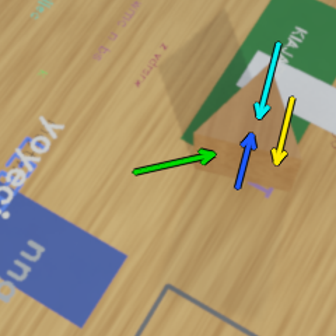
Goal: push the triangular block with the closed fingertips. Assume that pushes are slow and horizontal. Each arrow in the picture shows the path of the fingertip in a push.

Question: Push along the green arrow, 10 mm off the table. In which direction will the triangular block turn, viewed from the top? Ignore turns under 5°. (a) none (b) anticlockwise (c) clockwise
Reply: a
